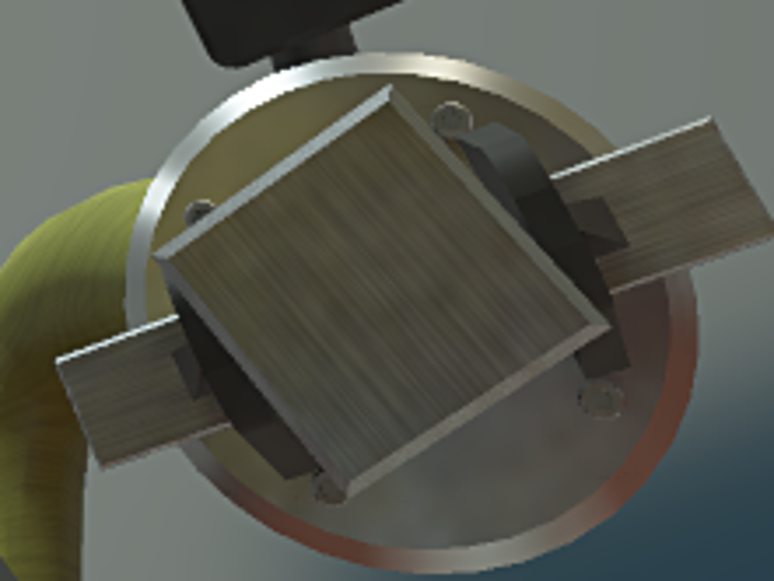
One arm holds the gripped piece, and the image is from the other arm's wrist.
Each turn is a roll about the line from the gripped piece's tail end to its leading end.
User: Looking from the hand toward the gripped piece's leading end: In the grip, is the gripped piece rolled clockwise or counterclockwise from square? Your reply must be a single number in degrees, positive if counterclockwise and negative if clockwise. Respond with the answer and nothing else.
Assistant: -14

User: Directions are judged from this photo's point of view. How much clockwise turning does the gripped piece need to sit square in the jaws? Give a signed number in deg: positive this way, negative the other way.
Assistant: +14
